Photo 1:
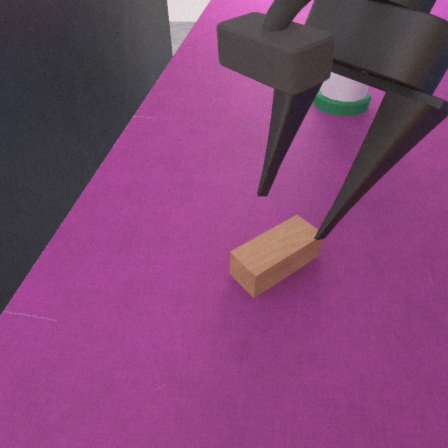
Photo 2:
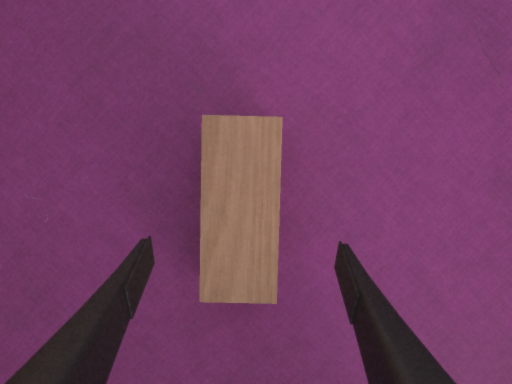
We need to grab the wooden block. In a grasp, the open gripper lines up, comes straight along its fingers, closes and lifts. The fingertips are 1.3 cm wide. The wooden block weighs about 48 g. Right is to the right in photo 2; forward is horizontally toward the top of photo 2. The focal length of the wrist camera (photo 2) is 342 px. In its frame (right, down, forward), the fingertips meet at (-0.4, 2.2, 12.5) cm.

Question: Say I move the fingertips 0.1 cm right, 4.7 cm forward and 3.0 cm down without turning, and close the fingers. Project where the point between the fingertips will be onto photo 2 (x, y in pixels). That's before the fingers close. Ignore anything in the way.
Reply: (249, 130)

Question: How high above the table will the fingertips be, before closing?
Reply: 2.3 cm

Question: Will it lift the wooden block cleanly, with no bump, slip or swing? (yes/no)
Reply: yes

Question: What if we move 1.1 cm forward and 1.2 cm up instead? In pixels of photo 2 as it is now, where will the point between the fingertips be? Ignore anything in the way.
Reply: (243, 226)

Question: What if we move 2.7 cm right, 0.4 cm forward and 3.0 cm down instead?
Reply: (305, 227)
